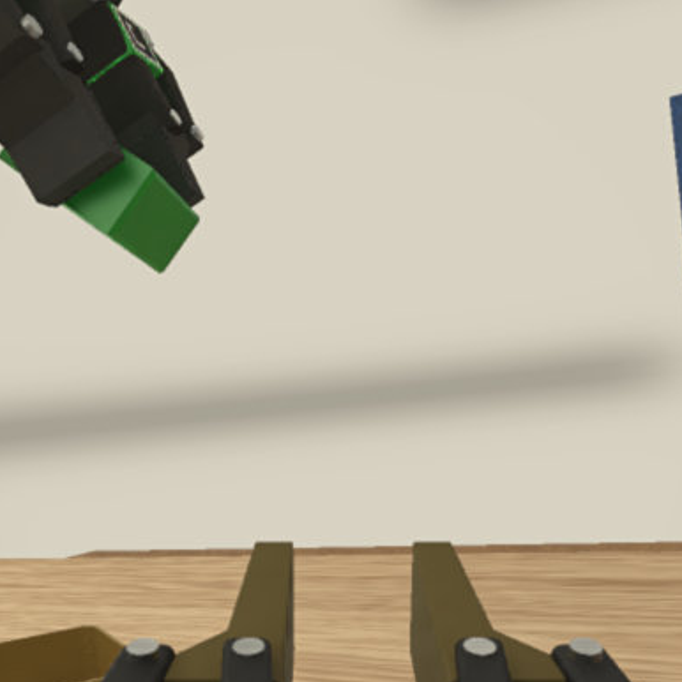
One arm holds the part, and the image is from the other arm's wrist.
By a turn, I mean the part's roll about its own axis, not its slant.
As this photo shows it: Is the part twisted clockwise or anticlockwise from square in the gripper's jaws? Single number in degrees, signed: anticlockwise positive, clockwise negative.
-10.8
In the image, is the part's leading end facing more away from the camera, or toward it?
toward
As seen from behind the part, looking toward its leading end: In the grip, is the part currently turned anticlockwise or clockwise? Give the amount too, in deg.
anticlockwise, 10.8 degrees
